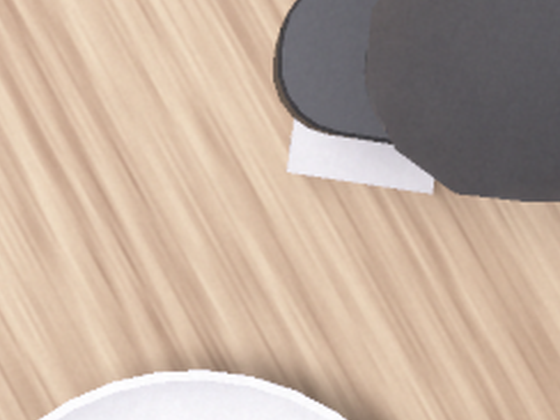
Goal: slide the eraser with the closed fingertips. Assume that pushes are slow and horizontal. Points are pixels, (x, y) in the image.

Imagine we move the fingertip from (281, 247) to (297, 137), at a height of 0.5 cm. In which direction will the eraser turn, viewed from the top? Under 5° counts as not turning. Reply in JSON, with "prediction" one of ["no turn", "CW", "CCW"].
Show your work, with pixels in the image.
In the image, it goes mostly up.
The center of mass is at (362, 153).
The push's line passes left of the center of mass.
Pushing up, left of the center of mass, turns it clockwise.
Answer: {"prediction": "CW"}
